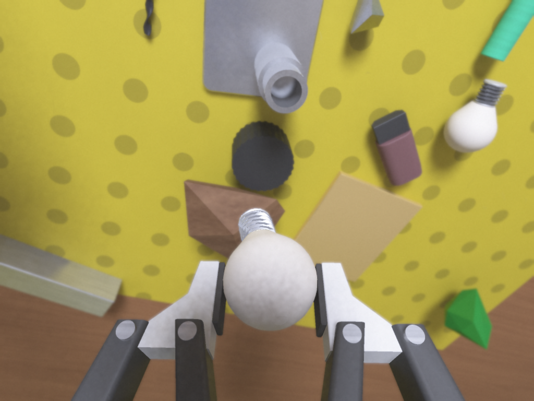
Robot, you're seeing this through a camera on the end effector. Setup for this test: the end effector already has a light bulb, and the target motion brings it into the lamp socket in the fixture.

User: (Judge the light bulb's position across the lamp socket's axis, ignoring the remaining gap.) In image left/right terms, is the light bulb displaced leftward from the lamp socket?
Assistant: Yes

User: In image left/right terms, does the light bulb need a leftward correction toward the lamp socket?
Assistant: No

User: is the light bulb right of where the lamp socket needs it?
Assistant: no

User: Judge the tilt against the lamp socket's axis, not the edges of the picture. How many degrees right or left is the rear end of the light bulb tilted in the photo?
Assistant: 6° right.

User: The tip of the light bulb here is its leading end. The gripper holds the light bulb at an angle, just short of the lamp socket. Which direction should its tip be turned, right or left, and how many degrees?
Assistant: Right, 6 degrees

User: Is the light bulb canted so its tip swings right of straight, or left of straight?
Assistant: Left

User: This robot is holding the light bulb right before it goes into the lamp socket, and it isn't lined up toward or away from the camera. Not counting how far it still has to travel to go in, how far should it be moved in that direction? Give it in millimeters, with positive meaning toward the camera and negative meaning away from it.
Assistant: +27.1 mm

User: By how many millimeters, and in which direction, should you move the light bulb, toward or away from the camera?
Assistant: 27.1 mm toward the camera
